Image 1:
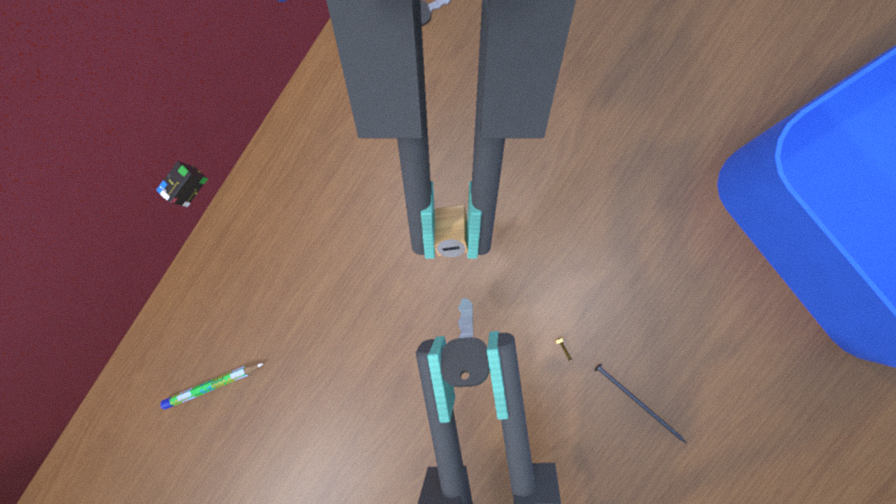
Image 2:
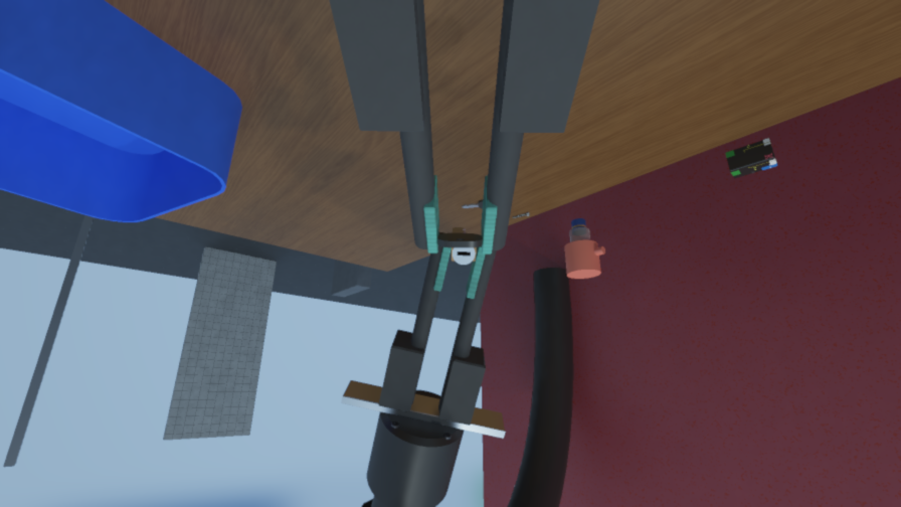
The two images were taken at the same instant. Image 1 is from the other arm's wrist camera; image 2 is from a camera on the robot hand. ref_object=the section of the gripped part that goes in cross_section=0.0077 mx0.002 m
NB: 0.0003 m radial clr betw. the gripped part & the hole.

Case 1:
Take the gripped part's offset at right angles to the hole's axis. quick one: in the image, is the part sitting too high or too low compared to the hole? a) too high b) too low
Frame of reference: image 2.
a

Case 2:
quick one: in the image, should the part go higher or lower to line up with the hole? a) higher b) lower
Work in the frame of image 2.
b

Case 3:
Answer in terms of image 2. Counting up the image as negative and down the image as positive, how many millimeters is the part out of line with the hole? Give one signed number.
-18.2 mm

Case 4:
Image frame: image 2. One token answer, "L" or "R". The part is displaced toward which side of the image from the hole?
L
